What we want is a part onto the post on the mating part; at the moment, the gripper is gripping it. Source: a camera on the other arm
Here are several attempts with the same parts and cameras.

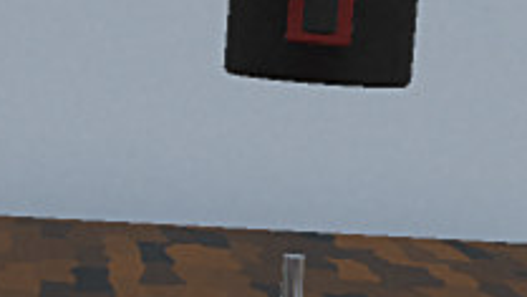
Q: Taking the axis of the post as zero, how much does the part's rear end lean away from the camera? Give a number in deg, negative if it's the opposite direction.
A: 0
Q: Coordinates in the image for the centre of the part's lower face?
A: (316, 79)
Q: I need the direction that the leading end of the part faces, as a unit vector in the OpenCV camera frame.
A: [-0.08, 1.00, 0.06]

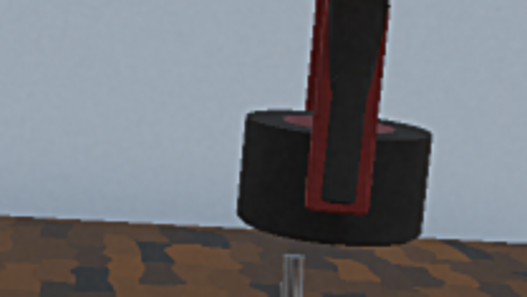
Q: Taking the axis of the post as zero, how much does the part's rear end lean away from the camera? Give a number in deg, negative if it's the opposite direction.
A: -2
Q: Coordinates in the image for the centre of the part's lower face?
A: (328, 226)
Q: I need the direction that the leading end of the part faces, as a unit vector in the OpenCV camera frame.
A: [-0.10, 0.99, 0.10]

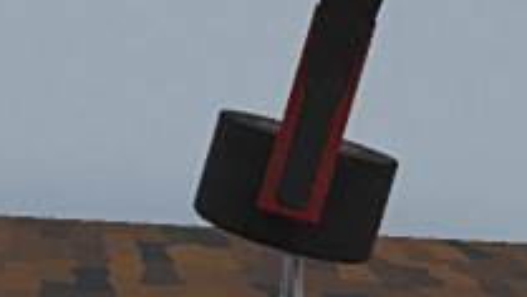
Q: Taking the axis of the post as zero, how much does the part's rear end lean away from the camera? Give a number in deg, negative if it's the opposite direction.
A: 0
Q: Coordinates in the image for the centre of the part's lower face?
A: (280, 234)
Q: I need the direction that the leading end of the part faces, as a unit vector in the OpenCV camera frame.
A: [-0.28, 0.96, 0.06]

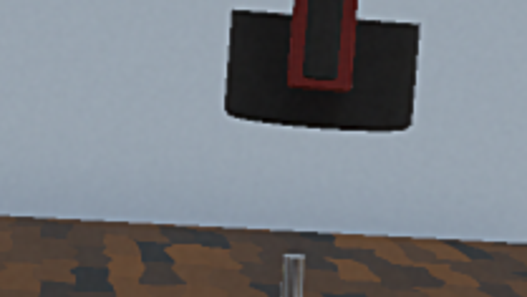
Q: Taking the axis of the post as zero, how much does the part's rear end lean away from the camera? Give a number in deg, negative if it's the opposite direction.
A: 0
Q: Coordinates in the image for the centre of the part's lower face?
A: (317, 121)
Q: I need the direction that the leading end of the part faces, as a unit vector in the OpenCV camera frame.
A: [-0.08, 1.00, 0.06]

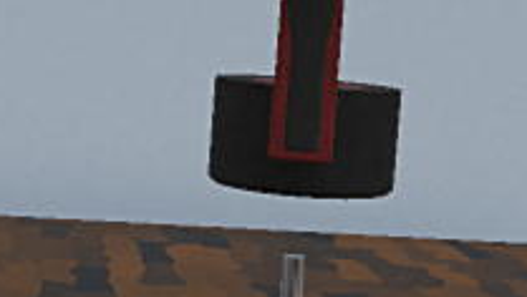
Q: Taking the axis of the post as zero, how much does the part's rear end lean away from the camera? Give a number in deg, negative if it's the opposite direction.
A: 0
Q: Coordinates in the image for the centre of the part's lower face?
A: (300, 185)
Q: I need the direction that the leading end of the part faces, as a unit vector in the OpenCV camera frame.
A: [-0.08, 1.00, 0.06]

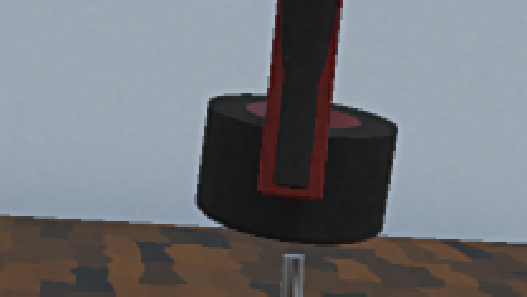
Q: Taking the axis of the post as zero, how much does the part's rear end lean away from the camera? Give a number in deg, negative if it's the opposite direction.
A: -6
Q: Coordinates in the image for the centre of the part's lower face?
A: (288, 217)
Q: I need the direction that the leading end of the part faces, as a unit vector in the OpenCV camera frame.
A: [-0.14, 0.98, 0.17]

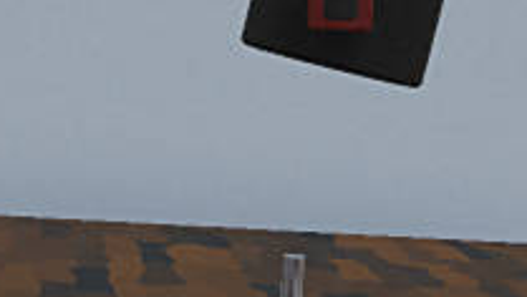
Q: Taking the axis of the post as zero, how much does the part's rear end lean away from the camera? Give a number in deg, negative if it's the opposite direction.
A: 1
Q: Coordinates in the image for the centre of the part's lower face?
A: (330, 66)
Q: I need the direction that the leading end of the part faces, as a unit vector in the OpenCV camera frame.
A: [-0.24, 0.97, 0.05]

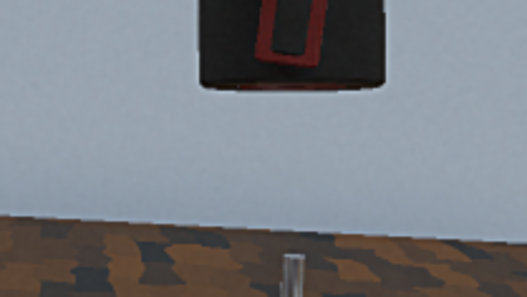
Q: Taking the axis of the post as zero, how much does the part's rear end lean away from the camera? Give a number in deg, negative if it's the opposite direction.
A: 7
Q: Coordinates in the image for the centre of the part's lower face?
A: (291, 87)
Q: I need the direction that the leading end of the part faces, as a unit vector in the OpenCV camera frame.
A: [0.00, 1.00, -0.06]
